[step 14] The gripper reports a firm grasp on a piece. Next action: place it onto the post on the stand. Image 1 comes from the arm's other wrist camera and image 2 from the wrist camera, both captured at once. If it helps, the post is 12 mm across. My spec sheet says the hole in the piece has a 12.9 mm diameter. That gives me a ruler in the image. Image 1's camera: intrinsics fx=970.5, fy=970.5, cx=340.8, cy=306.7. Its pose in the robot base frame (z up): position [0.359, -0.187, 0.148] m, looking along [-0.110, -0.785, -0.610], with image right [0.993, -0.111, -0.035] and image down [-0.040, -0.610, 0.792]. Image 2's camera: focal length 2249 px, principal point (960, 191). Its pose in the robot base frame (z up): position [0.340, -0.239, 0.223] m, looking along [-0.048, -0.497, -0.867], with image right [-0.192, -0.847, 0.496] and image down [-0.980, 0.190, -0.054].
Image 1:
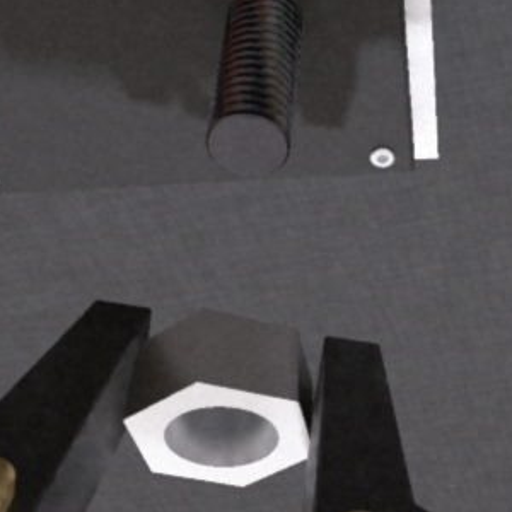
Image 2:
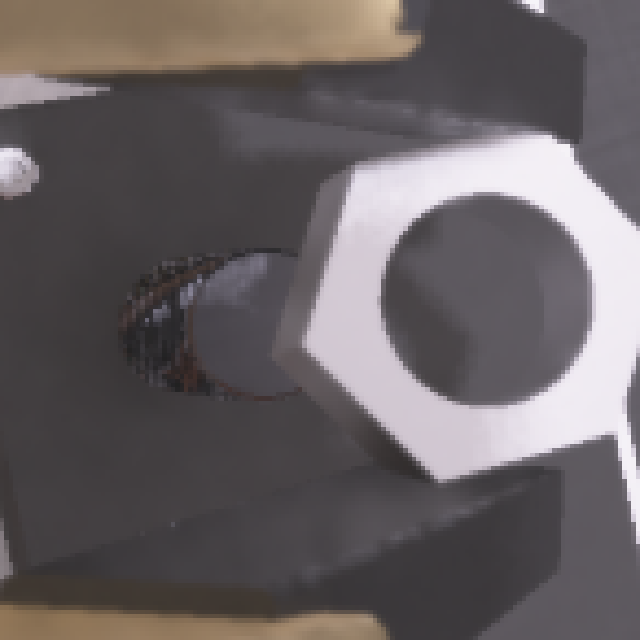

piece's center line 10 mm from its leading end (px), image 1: (221, 436)
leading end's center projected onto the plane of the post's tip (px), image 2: (313, 315)
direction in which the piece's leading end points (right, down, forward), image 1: [-0.03, -0.77, 0.63]
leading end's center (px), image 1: (225, 364)
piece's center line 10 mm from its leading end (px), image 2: (488, 299)
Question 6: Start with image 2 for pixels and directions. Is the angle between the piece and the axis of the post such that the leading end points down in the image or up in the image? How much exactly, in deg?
down, 4 degrees
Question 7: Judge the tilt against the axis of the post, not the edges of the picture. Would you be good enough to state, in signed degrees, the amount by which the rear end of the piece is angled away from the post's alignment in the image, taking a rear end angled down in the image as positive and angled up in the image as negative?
-4°
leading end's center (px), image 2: (445, 312)
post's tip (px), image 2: (267, 323)
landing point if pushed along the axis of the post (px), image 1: (251, 166)
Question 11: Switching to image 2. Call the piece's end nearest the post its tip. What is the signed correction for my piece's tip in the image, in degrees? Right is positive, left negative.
-2°
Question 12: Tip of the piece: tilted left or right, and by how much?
Right by 2°
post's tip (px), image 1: (247, 147)
